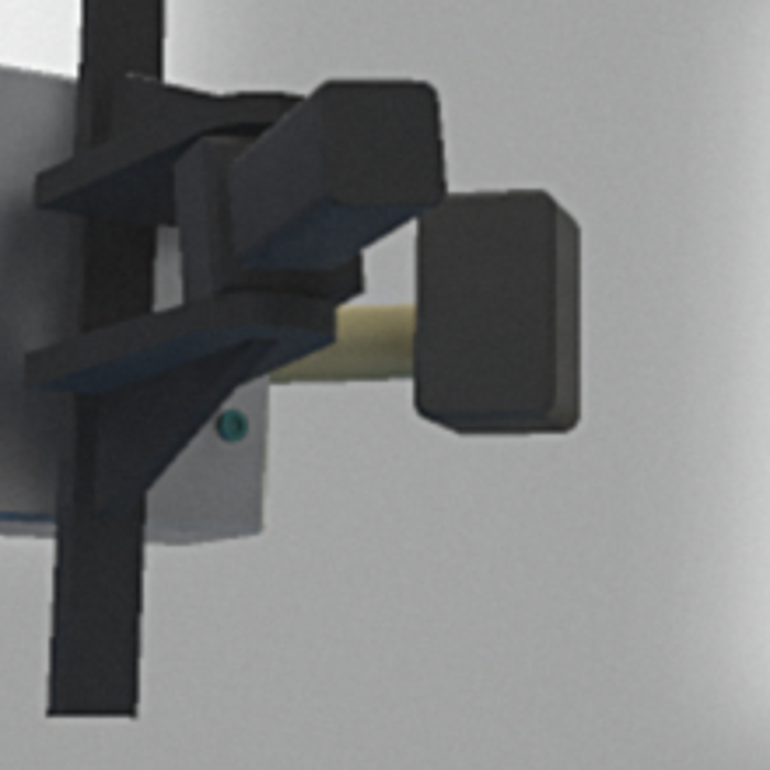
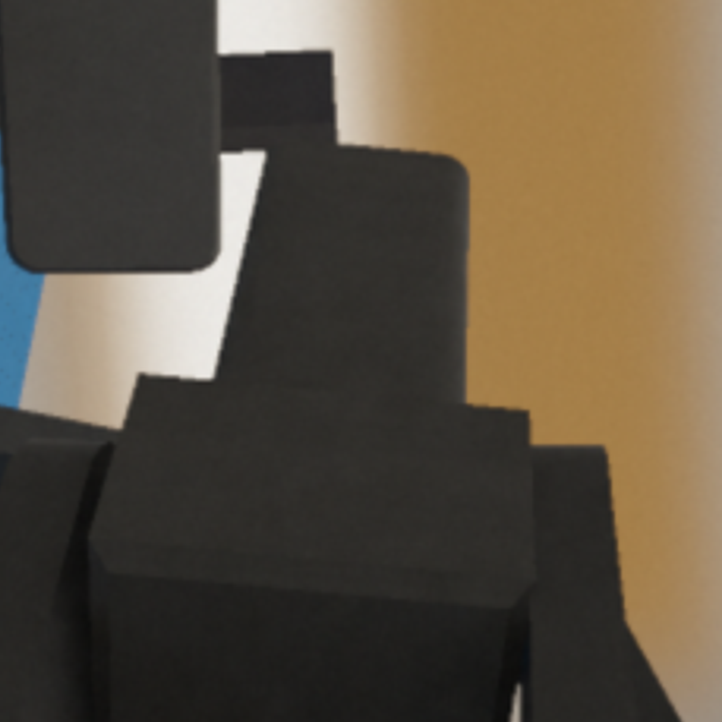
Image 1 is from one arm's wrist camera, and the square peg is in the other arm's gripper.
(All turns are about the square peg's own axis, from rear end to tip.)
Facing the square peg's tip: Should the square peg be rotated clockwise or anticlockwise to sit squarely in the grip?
Clockwise
